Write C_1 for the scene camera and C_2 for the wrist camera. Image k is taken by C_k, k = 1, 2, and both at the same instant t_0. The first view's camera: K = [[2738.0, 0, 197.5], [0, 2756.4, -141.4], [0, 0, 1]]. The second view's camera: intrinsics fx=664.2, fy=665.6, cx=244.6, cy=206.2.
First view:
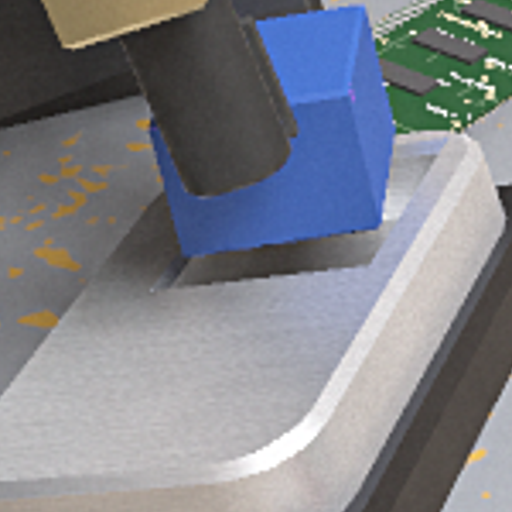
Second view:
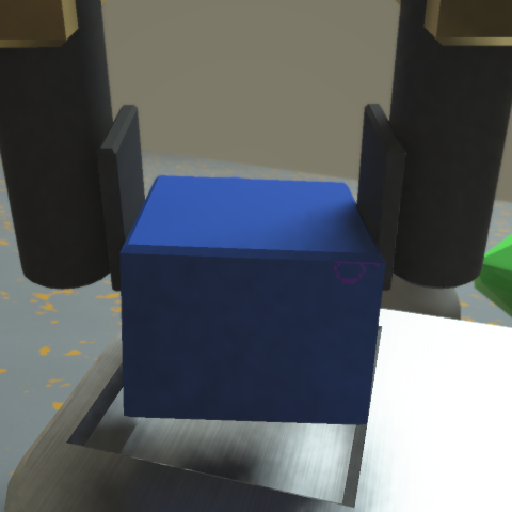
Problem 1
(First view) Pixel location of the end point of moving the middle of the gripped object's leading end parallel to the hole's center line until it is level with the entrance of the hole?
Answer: (300, 214)
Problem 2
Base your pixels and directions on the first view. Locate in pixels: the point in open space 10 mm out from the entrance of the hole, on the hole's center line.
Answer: (278, 154)
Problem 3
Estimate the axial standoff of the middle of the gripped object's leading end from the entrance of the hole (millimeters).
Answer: 3.2 mm
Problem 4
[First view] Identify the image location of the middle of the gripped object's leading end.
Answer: (293, 195)
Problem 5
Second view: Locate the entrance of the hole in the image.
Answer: (243, 377)
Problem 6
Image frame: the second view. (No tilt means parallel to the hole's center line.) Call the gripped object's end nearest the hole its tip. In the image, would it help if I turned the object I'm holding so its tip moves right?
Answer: Yes
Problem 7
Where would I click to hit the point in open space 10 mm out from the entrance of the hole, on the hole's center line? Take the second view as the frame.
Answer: (243, 318)
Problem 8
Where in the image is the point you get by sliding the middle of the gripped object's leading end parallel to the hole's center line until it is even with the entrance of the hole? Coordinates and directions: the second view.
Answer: (245, 377)
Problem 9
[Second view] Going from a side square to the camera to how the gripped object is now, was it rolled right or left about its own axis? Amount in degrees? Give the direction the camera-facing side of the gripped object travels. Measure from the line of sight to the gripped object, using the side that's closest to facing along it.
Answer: Right, 1.1 degrees
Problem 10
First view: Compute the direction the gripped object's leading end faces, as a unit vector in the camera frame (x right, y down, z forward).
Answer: [0.24, 0.91, 0.34]
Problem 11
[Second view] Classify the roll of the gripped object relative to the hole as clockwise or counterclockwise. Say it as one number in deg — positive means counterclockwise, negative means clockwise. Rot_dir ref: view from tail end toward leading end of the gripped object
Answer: +15.1
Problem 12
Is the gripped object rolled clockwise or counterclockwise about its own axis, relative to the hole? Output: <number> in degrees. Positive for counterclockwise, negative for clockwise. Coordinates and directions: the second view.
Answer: +15.1
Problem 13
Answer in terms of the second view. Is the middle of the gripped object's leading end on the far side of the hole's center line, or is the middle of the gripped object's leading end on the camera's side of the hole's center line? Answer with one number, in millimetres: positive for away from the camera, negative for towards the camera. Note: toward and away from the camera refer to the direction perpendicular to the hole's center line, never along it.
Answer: -0.1
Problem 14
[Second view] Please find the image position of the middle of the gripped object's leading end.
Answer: (245, 359)
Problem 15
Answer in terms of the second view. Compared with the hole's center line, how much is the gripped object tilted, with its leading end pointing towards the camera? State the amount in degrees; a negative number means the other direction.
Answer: +6.5
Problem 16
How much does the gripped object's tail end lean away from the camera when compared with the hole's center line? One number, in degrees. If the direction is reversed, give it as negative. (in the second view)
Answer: +6.5
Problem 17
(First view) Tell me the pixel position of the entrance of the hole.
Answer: (301, 213)
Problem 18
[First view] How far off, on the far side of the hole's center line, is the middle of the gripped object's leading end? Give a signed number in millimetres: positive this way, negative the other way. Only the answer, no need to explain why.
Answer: -0.3
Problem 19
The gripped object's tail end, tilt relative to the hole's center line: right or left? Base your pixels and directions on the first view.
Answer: Right
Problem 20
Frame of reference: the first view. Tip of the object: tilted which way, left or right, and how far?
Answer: 5.7° to the left
